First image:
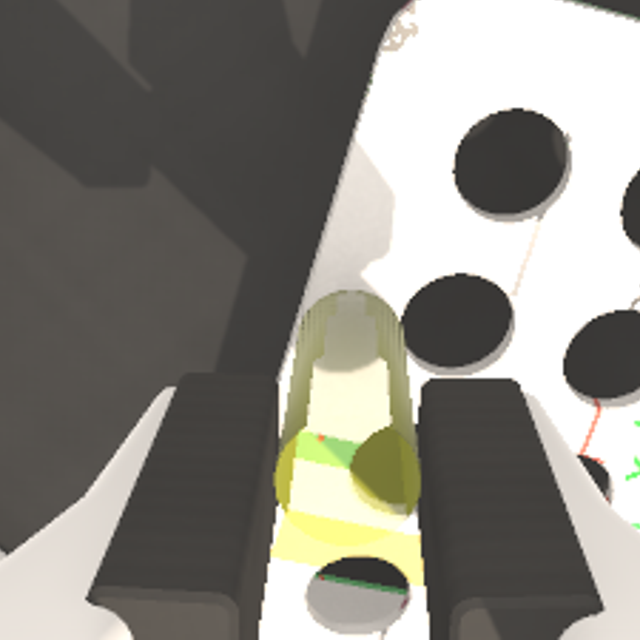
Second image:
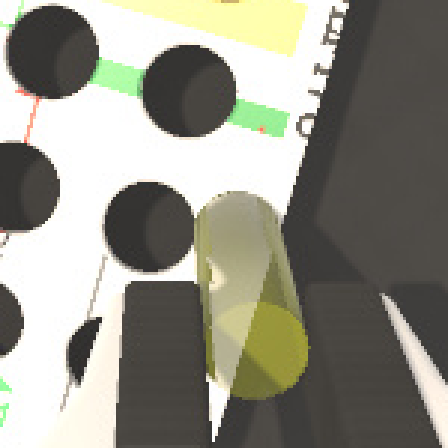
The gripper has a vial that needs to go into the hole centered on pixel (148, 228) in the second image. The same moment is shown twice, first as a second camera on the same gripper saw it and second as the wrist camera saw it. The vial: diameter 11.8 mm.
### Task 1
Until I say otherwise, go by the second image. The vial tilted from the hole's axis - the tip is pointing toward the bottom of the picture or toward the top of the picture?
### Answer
Up

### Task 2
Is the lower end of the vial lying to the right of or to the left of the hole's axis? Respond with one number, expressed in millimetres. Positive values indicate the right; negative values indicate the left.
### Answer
+12.2

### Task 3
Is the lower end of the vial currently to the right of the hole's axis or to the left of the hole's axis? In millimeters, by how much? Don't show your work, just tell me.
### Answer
Right, 12.2 mm

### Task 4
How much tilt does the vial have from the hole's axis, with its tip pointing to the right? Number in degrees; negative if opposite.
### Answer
-4
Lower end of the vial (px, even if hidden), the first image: [350, 338]
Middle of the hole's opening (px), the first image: [458, 328]
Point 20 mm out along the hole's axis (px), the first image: [485, 415]
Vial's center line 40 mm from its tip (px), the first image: [347, 476]
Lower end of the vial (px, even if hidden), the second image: [236, 229]
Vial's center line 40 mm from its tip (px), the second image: [254, 346]
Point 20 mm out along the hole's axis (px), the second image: [136, 253]
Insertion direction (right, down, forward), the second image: [0.04, -0.19, 0.98]
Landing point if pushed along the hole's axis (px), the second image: [236, 228]
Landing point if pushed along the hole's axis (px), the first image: [350, 333]
